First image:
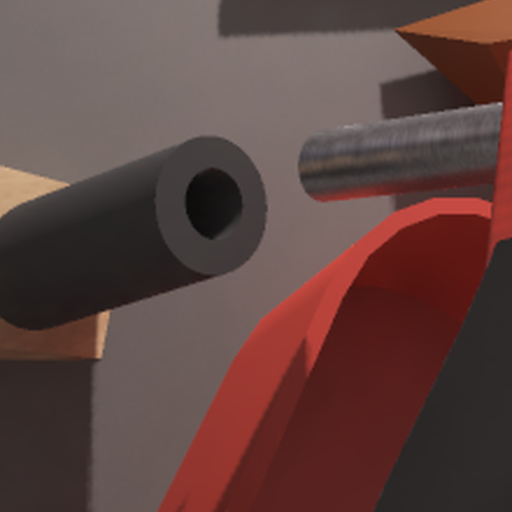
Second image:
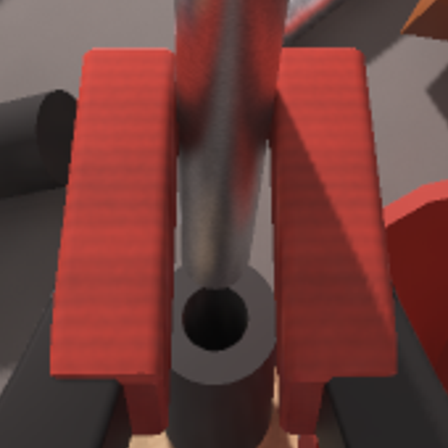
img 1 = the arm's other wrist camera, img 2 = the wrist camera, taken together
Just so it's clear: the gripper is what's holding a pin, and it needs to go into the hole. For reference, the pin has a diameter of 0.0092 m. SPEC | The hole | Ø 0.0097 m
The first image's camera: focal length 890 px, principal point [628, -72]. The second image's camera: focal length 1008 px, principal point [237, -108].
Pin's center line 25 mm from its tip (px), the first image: [483, 144]
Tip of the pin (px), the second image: [215, 253]
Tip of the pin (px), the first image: [325, 165]
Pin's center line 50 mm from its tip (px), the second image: [225, 85]
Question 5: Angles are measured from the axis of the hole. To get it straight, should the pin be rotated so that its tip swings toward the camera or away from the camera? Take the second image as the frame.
Toward the camera
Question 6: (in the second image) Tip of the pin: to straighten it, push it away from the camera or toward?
Toward
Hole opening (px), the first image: [214, 203]
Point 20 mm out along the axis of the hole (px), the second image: [214, 250]
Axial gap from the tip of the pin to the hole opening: 19.0 mm
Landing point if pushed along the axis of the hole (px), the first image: [216, 203]
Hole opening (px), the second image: [215, 317]
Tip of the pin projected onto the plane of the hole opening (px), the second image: [216, 316]
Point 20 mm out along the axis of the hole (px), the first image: [330, 163]
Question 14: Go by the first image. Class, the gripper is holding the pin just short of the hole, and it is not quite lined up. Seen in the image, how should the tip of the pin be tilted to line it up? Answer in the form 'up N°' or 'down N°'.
down 8.7°
